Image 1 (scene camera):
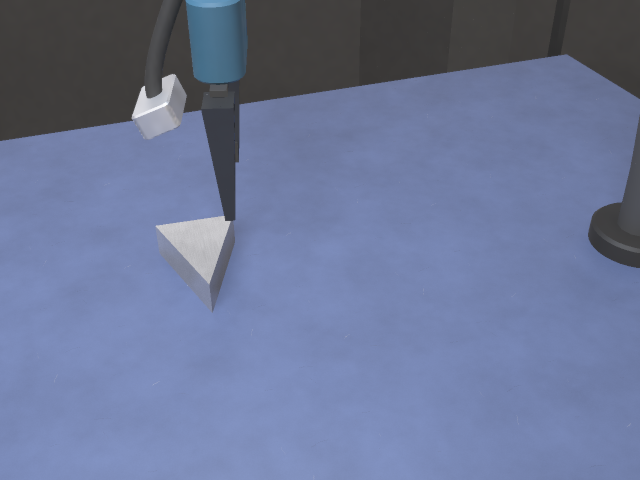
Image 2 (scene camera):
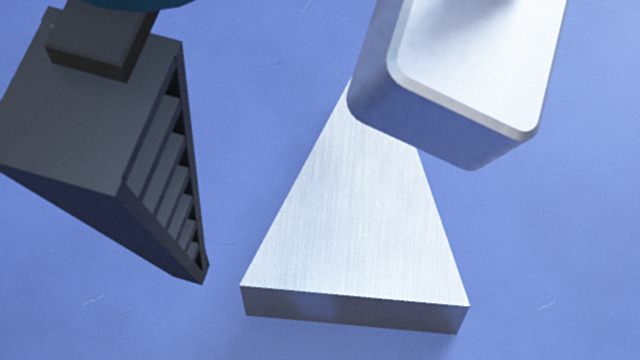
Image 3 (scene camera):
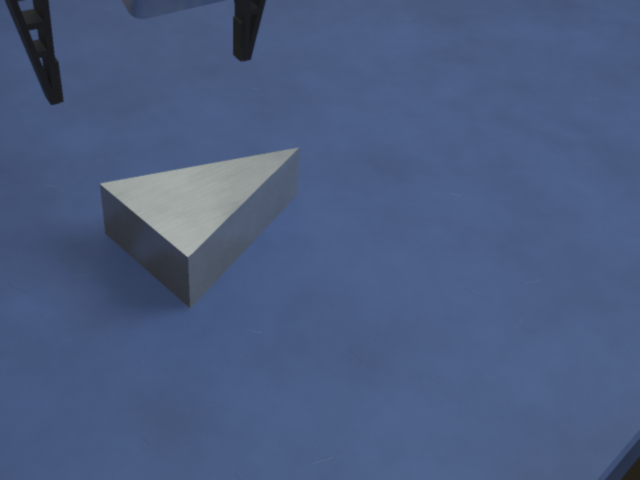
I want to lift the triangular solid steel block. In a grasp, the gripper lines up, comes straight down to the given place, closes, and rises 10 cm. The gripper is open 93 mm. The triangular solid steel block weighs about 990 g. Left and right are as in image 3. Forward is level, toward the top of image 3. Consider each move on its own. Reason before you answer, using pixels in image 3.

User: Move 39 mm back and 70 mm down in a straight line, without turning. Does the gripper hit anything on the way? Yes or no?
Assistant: Path of the gripper's tip: (152, 77) to (150, 236)
Height above the table: 83 mm to 14 mm
After 59 mm, a finger hits the triangular solid steel block at (232, 167).
Answer: Yes

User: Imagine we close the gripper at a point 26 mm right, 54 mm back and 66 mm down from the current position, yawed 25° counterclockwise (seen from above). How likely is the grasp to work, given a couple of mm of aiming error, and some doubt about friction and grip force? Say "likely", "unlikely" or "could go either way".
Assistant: Open fingertips: (132, 301) and (254, 207)
Their height above the table: 18 mm
Way in: a finger hits the triangular solid steel block at (261, 184).
Answer: unlikely
